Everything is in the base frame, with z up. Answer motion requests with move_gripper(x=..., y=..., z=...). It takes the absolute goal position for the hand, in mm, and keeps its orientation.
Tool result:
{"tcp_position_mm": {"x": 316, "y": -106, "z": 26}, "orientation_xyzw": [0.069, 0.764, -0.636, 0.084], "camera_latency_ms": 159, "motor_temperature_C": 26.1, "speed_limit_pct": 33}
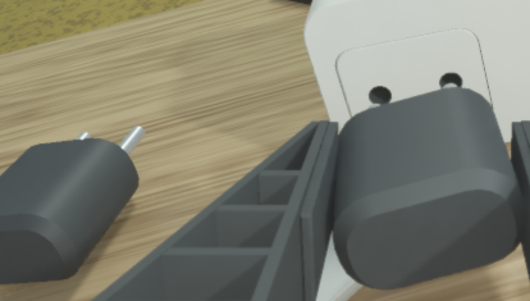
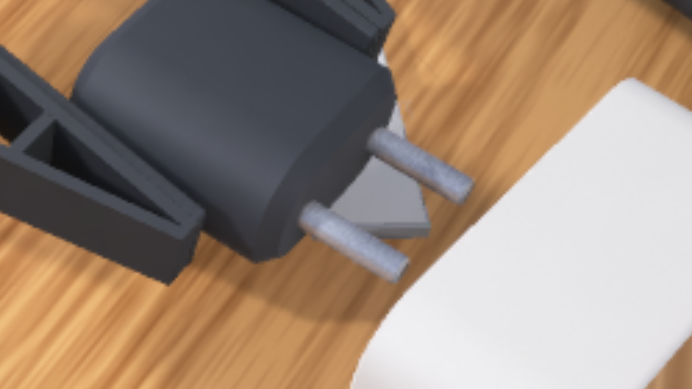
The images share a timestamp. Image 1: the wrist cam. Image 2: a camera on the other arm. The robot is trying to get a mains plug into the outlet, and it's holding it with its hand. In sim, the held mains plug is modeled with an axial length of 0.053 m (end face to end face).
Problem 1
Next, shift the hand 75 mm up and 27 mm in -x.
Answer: move_gripper(x=289, y=-106, z=101)

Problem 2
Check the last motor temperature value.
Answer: 26.1 C
